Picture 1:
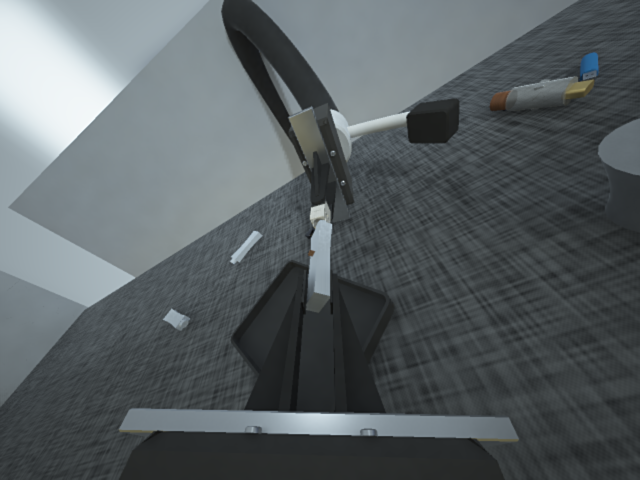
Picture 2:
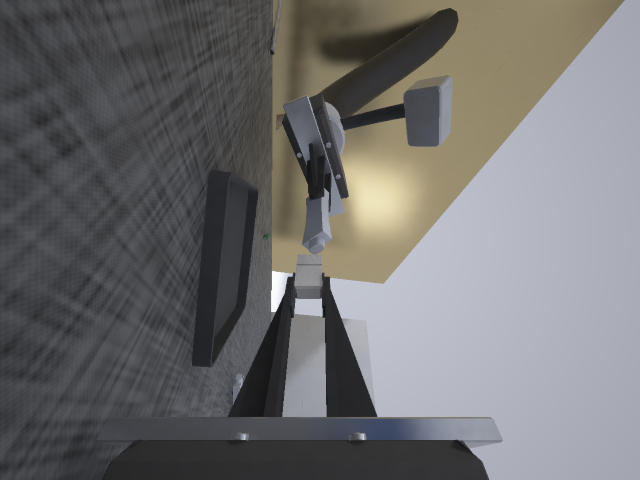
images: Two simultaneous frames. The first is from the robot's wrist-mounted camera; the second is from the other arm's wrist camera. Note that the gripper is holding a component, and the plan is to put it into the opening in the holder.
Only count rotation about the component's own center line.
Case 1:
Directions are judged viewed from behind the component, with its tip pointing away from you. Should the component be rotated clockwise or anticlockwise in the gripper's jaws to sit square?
Anticlockwise
